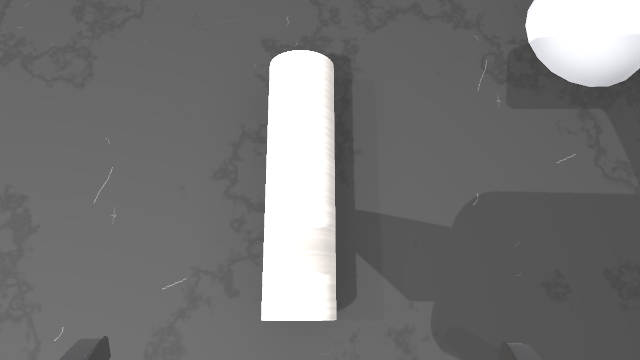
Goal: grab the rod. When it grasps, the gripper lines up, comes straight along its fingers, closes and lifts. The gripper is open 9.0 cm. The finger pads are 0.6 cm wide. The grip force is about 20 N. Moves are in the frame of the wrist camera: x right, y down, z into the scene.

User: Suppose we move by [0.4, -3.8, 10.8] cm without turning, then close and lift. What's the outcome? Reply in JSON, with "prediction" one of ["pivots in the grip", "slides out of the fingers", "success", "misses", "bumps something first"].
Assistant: {"prediction": "success"}

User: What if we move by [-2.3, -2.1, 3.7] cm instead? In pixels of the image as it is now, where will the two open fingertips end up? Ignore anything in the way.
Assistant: [94, 234] and [380, 239]

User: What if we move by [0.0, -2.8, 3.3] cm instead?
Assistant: [160, 213] and [456, 218]

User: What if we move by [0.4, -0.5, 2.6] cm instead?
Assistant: [166, 295] and [477, 299]

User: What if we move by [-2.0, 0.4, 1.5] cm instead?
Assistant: [58, 339] and [400, 344]
